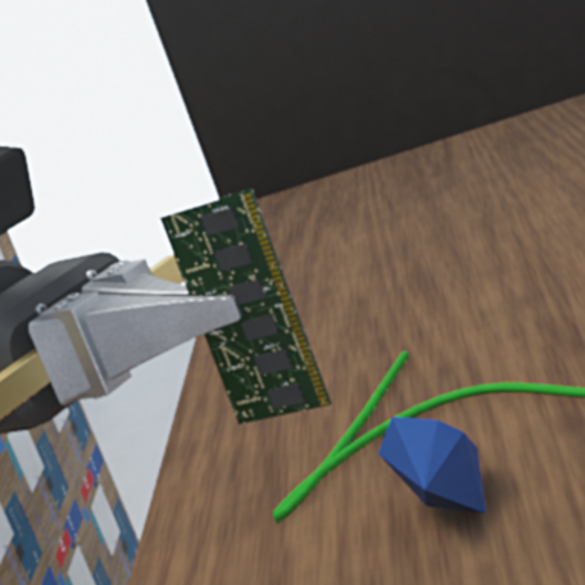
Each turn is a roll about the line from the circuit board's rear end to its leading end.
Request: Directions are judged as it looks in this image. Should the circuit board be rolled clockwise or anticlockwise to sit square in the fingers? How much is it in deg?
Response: Anticlockwise, 6 degrees
